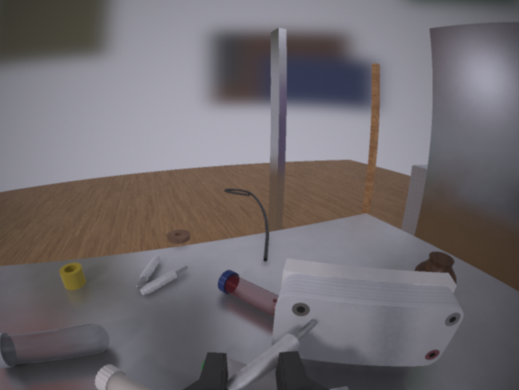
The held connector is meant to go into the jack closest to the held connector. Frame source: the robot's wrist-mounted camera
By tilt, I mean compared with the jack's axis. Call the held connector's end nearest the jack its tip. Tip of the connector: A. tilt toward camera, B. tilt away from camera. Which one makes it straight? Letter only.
B
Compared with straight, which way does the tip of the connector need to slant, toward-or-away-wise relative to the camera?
Away from the camera
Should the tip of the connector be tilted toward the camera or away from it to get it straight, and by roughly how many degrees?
Away from the camera, 4°
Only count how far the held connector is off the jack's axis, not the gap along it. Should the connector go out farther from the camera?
No
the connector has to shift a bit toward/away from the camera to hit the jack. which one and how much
toward, 6.3 mm
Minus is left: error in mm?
8.3 mm
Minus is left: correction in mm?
-8.3 mm
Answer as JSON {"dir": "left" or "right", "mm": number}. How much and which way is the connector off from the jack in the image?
{"dir": "right", "mm": 8.3}
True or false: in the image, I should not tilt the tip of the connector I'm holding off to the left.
False
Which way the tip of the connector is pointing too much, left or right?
It points too much to the right.
